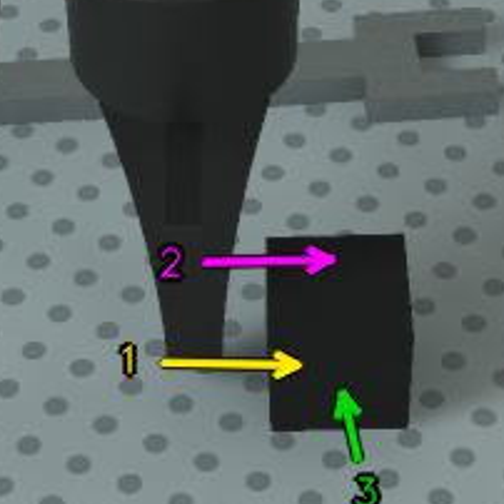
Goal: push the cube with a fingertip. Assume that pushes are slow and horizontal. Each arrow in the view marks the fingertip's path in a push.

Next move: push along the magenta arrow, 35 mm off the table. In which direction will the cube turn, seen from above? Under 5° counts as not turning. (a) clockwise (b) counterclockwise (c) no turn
a
